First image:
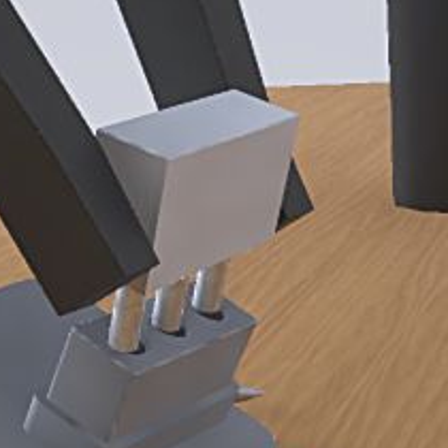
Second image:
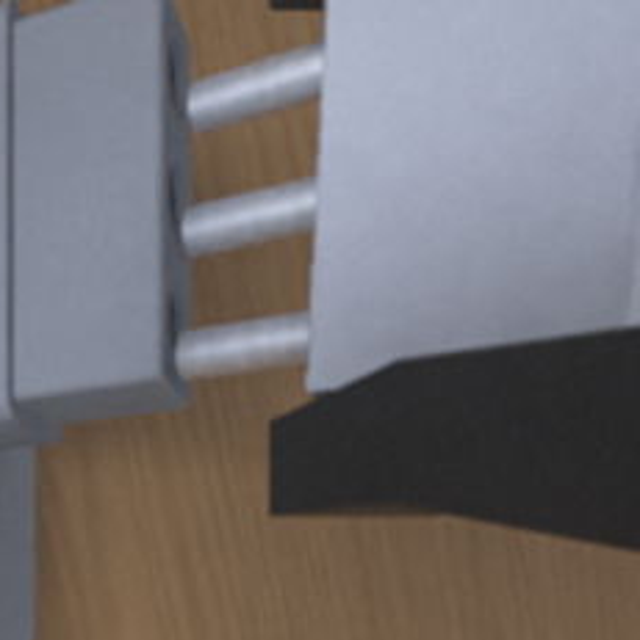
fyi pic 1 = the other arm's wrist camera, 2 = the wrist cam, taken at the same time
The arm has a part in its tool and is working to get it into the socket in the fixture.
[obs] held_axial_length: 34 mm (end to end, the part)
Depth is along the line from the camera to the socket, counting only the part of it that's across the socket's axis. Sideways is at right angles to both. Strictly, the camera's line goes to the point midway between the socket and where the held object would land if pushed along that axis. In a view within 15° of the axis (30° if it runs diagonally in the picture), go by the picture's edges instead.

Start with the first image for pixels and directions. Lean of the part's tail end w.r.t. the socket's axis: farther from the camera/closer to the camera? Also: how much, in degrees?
2° farther

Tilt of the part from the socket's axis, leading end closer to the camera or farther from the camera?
closer

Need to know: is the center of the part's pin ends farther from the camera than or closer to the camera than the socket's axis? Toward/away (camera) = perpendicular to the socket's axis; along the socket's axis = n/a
closer

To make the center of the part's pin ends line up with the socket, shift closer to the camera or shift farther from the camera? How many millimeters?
3 mm farther

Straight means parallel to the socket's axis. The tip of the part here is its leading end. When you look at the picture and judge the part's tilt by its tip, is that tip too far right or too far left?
The tip is too far right.

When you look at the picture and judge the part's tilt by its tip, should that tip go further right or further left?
The tip should go further left.

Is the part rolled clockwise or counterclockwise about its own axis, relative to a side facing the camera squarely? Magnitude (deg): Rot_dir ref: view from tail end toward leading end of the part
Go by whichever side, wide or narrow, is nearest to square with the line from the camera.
31° clockwise
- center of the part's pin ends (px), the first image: (165, 324)
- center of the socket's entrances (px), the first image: (169, 323)
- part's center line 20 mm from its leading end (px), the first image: (187, 210)
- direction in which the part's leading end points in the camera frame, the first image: [-0.18, 0.81, 0.56]
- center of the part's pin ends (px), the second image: (191, 232)
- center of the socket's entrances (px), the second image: (177, 200)
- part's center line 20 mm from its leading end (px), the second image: (429, 177)
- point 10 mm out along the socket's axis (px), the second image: (291, 174)
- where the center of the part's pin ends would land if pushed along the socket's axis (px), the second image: (179, 235)
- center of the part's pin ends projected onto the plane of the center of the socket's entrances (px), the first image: (163, 330)

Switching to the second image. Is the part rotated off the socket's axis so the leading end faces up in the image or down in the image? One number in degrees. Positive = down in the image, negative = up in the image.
1

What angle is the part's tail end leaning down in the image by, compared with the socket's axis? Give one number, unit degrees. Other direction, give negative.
-1

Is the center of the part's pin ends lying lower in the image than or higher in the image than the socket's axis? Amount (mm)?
3 mm lower

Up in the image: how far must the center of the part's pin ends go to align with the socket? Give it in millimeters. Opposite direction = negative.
3
